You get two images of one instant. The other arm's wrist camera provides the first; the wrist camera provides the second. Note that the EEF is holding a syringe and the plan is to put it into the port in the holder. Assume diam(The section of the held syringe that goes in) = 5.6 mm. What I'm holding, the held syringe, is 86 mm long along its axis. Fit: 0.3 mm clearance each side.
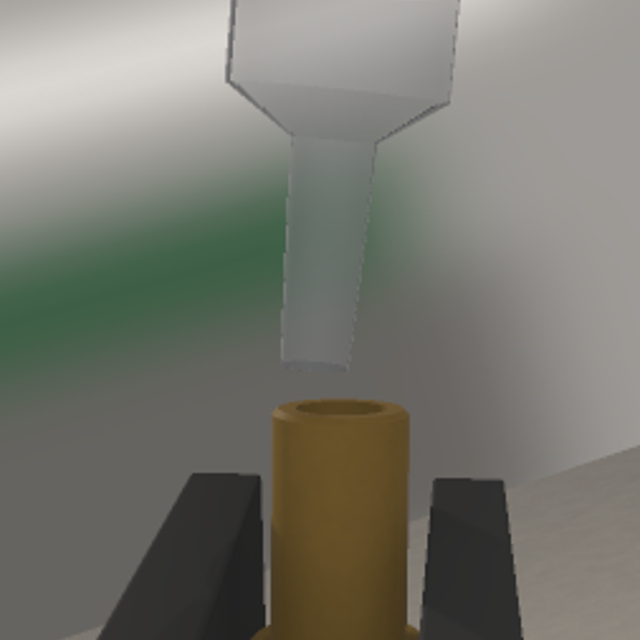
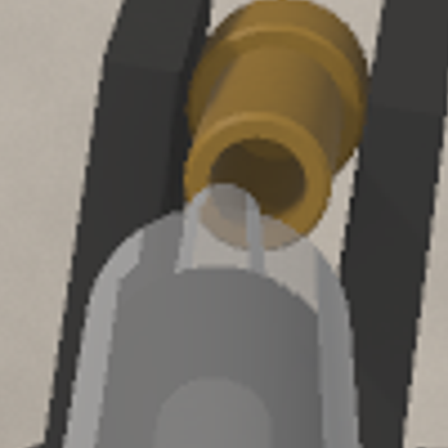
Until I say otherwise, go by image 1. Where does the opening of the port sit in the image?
[341, 407]

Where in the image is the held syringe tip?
[314, 366]

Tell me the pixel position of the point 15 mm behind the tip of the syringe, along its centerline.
[334, 135]

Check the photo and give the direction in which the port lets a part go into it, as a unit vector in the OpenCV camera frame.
[-0.02, 0.99, 0.10]

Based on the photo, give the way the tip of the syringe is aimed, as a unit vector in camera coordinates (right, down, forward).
[-0.10, 0.99, 0.11]

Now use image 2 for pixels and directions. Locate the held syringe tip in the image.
[223, 218]

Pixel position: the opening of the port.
[257, 184]

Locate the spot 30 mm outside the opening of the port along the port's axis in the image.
[211, 367]

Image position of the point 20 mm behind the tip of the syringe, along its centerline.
[217, 346]

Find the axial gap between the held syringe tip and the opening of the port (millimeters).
3 mm

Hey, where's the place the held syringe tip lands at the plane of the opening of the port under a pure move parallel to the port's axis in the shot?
[227, 203]

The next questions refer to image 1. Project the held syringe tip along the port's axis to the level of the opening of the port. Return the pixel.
[314, 411]

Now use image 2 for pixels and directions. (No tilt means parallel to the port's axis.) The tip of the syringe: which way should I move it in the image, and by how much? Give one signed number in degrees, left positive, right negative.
-4°

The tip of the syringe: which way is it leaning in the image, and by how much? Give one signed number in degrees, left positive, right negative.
4°

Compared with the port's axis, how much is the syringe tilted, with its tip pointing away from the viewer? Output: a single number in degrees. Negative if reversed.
0

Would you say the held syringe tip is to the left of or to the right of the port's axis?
Left

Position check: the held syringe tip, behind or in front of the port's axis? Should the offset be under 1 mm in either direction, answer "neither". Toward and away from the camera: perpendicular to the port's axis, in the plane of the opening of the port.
Behind
